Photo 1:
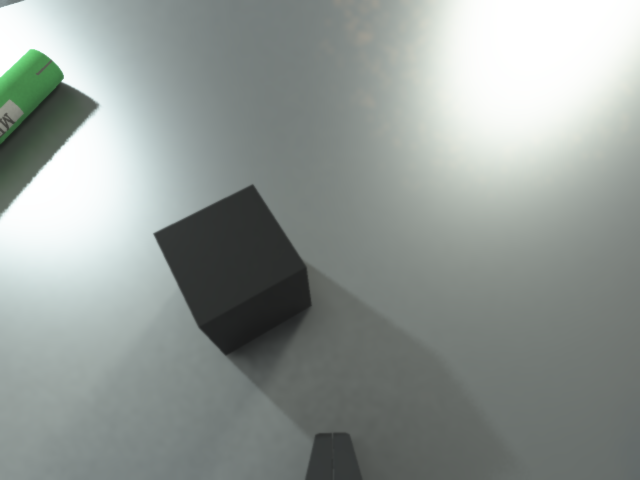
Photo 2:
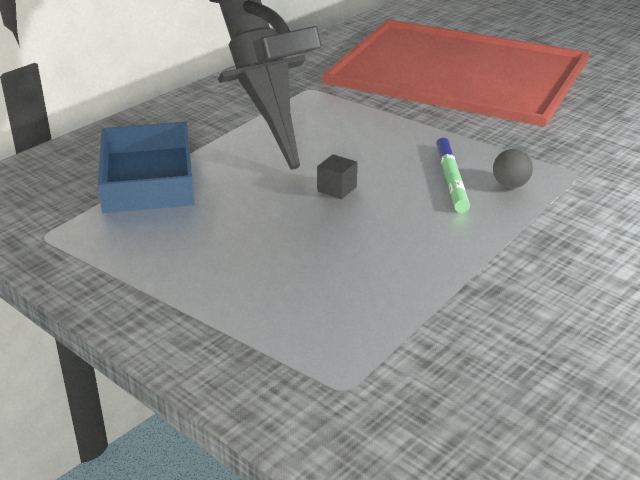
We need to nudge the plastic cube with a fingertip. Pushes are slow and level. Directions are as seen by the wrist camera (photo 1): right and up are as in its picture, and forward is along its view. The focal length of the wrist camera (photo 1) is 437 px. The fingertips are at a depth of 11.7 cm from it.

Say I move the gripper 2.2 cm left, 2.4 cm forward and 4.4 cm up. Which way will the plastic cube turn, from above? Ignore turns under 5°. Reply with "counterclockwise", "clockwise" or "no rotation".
counterclockwise

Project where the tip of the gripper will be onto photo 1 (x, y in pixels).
(262, 272)

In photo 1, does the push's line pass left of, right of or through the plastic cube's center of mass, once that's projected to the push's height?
Right of it
